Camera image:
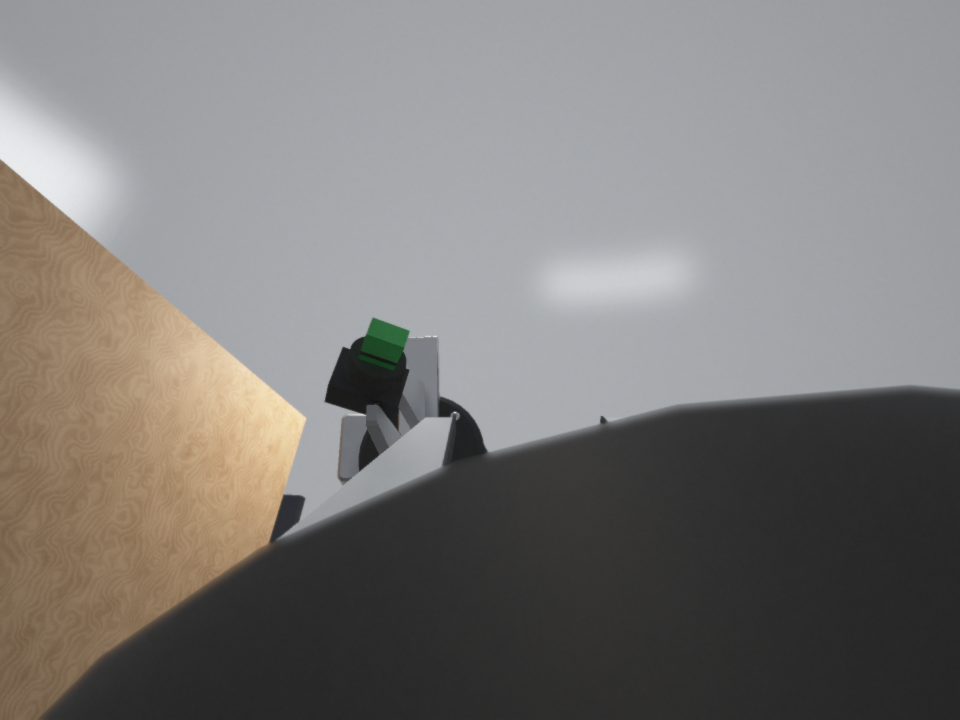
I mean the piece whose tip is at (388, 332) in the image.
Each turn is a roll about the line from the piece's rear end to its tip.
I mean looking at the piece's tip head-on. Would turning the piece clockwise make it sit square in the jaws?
no
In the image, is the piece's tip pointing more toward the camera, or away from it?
toward
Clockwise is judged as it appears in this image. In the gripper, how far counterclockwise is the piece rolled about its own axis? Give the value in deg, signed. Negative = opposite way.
-15
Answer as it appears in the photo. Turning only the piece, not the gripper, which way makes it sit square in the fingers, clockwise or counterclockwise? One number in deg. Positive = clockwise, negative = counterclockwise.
-15
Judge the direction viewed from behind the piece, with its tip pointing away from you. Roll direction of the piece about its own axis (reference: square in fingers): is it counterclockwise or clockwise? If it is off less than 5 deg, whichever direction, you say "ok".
counterclockwise
